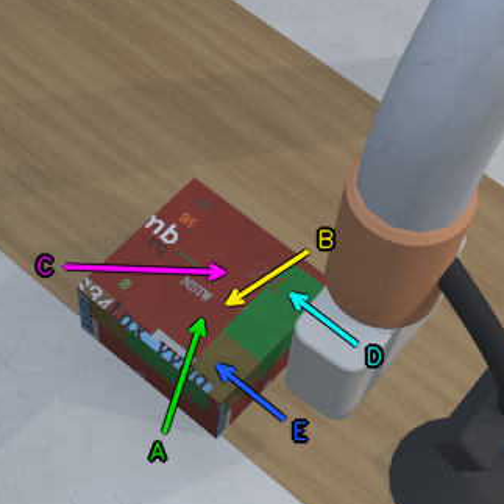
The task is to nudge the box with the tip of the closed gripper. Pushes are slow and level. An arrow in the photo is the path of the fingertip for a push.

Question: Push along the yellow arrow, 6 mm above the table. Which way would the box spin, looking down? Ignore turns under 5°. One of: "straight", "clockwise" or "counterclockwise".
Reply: straight
